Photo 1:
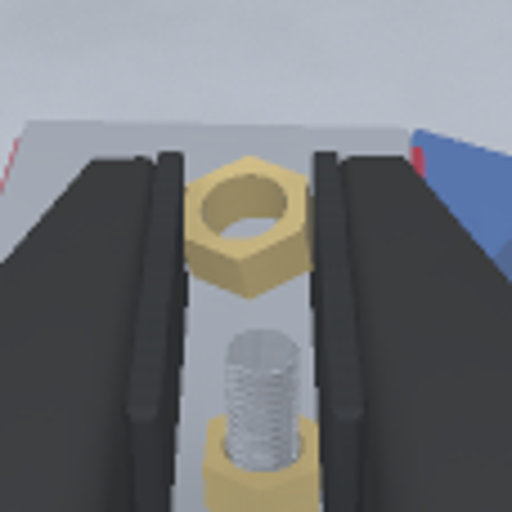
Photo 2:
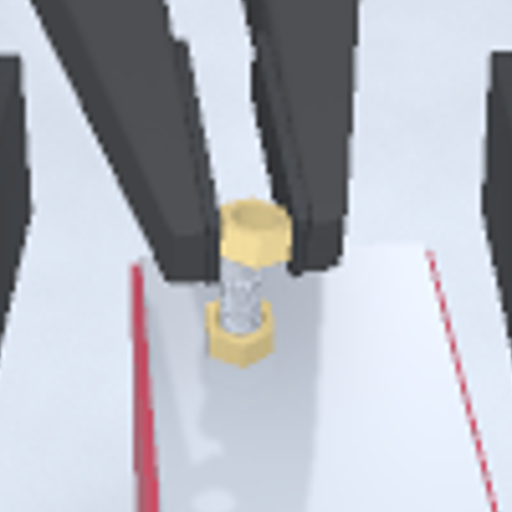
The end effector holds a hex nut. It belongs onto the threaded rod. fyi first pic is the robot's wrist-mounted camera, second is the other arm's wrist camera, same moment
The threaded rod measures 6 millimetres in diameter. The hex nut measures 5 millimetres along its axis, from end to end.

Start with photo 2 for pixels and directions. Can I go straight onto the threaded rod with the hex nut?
No. Swing the hex nut's tail end 6° to the left and 14° nearer to the camera, pivoting on its lower end. Shift the hex nut 1 mm to the left and 3 mm further from the camera. Then slide it straight on.
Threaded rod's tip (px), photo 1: (261, 349)
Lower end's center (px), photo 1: (254, 248)
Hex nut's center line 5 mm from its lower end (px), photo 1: (244, 206)
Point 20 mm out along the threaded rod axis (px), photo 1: (259, 140)
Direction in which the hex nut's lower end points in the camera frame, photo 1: [0.18, 0.69, 0.70]
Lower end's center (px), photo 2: (251, 249)
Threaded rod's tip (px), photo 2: (242, 268)
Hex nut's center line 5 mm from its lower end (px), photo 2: (256, 218)
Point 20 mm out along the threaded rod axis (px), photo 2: (245, 164)
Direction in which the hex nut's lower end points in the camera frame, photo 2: [-0.13, 0.90, 0.41]
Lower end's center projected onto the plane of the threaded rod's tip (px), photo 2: (249, 286)
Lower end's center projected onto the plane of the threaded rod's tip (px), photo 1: (255, 321)
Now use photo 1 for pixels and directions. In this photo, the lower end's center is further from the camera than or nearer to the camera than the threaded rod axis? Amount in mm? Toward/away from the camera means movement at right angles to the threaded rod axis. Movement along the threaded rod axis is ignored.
Further, 4 mm
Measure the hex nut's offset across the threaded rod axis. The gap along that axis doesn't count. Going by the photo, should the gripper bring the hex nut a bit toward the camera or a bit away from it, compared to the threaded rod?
A bit toward the camera, 4 mm.
